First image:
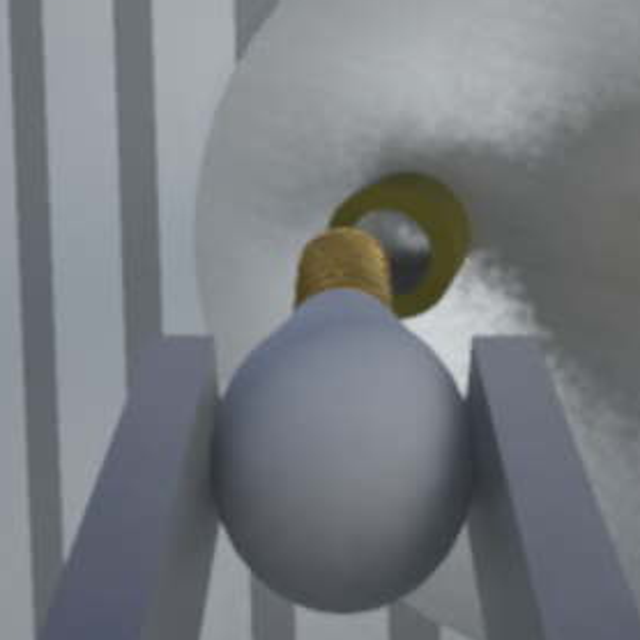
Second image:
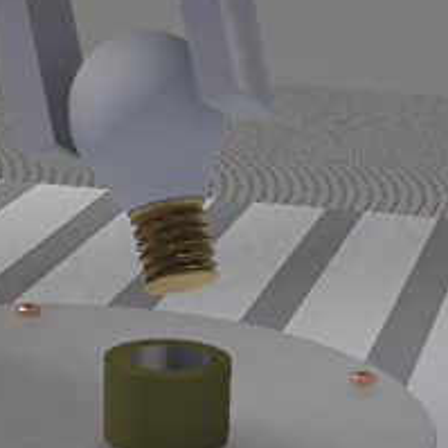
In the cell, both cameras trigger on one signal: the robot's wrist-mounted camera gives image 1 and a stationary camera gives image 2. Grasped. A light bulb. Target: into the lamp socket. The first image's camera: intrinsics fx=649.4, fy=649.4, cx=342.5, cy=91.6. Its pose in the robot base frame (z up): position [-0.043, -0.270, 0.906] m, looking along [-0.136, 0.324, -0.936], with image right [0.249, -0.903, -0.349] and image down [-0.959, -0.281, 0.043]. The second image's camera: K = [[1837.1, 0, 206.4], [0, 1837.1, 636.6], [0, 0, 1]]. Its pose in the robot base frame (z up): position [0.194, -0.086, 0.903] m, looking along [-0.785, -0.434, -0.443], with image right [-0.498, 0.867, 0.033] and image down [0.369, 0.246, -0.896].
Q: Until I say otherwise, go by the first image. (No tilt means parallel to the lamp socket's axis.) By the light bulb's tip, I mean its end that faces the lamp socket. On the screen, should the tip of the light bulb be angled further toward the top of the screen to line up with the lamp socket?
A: No

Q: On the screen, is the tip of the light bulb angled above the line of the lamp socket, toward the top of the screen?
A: Yes

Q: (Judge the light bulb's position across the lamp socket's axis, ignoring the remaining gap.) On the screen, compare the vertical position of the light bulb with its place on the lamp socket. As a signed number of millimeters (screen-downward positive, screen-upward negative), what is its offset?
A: -1.9 mm

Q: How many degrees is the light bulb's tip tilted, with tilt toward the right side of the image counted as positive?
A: -19°

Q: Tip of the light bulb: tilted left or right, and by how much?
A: Left by 19°
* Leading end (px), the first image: (343, 263)
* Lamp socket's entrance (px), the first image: (387, 253)
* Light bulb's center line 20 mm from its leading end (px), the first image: (342, 367)
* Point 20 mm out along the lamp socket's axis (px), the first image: (347, 291)
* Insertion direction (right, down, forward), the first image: [0.35, -0.04, 0.94]
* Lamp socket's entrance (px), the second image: (168, 357)
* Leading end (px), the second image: (182, 285)
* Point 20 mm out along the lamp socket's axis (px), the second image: (170, 248)
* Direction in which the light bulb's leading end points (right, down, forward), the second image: [0.20, 0.98, 0.01]
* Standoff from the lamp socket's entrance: 14.1 mm
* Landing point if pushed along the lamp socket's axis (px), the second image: (180, 362)
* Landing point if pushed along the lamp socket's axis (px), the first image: (371, 240)

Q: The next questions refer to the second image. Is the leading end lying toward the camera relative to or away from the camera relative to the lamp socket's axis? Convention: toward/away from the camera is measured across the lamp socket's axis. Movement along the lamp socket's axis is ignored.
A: Toward

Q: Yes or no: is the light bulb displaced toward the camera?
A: Yes
